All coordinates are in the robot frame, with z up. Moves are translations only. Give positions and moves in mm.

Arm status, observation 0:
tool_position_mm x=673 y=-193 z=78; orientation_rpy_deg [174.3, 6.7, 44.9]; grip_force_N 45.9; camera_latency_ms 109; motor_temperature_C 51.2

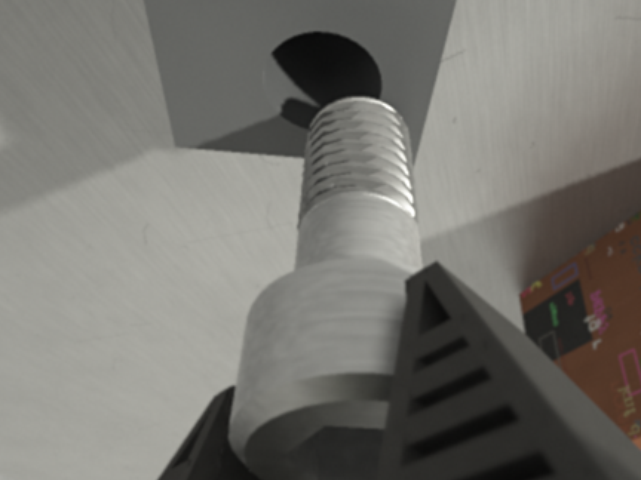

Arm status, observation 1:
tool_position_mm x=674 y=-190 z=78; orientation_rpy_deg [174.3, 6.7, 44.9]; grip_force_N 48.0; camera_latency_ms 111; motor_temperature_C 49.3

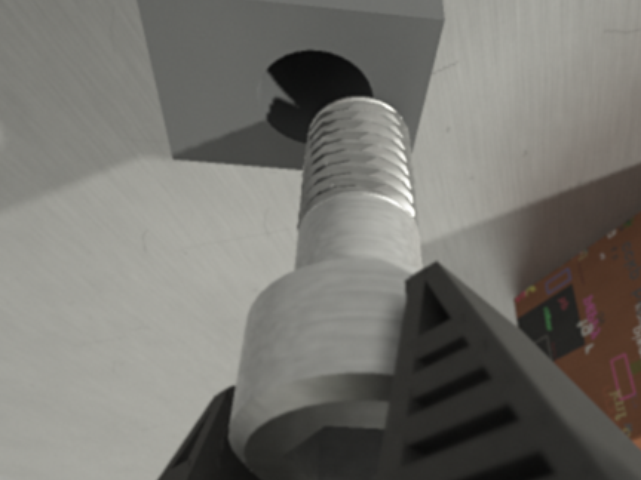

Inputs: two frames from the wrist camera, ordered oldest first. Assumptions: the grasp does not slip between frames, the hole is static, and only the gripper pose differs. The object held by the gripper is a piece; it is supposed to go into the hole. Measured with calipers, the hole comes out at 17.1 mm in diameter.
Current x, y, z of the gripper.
x=674 y=-190 z=78

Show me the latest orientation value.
[174.3, 6.7, 44.9]
